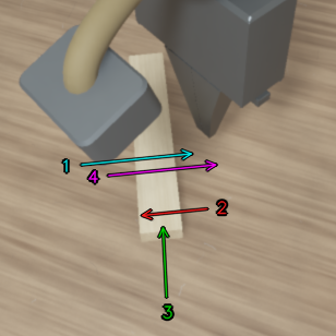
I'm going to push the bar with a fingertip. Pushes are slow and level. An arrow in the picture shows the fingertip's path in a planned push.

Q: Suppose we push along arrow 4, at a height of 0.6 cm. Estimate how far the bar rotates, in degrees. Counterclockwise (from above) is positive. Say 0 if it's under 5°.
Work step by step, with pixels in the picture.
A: The push goes from (108, 175) to (215, 164).
In the picture, it goes mostly right.
The center of mass is at (153, 138).
The push's line passes below the center of mass.
Pushing right, below the center of mass, turns it counterclockwise.
Answer: 39
